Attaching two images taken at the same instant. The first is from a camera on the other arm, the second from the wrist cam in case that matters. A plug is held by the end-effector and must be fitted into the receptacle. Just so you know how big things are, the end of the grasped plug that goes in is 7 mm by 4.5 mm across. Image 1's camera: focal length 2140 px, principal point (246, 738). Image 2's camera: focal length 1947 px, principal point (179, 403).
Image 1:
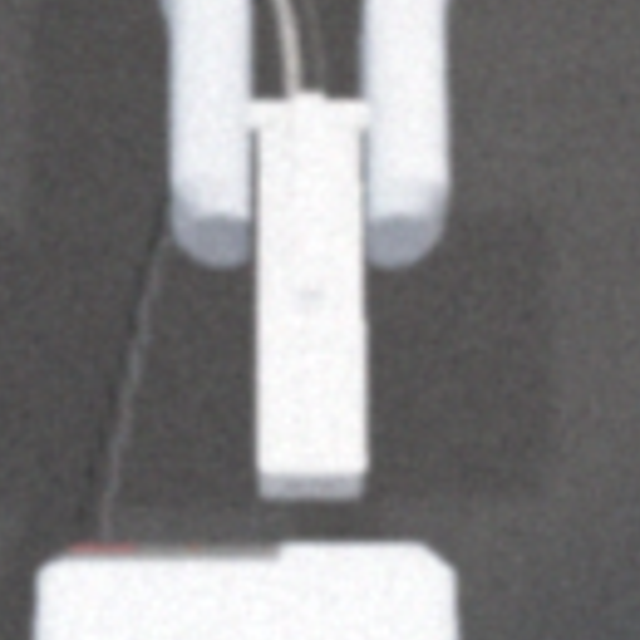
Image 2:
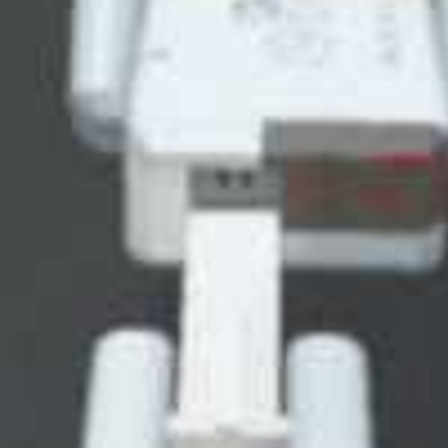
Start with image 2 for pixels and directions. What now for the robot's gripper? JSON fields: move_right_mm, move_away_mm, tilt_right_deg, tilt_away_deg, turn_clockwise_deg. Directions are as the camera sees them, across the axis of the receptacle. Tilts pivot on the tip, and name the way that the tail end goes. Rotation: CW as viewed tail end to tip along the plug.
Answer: {"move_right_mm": 0.0, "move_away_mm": 0.0, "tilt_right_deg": 0, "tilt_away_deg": 0, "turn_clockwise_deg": 0}

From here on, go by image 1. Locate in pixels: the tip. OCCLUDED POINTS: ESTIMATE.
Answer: (311, 484)

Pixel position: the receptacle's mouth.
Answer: (311, 568)

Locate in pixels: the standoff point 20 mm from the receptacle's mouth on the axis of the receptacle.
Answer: (309, 307)

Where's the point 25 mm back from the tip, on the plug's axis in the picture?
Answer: (307, 169)

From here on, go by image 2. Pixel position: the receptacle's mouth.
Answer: (234, 193)

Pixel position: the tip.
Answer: (233, 234)

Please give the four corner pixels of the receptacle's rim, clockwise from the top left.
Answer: (189, 166), (280, 168), (278, 220), (188, 218)

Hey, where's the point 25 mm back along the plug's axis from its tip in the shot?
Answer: (228, 426)

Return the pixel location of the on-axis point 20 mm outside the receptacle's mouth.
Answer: (230, 333)

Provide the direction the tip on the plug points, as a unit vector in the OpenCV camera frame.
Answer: [0.04, -0.62, 0.78]

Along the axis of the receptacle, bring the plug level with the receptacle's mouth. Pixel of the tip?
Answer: (234, 193)

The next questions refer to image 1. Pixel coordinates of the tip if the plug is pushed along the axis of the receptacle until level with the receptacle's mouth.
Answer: (311, 568)
